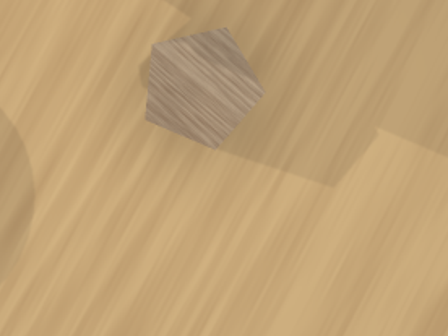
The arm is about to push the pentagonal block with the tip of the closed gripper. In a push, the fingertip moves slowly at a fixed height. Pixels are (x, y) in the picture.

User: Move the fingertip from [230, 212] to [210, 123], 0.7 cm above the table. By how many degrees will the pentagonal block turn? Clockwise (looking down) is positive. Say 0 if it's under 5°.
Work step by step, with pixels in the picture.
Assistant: In the picture, it goes mostly up.
The center of mass is at [199, 89].
The push's line passes through the center of mass.
Pushing up, through the center of mass, slides it with almost no turn.
Answer: 0
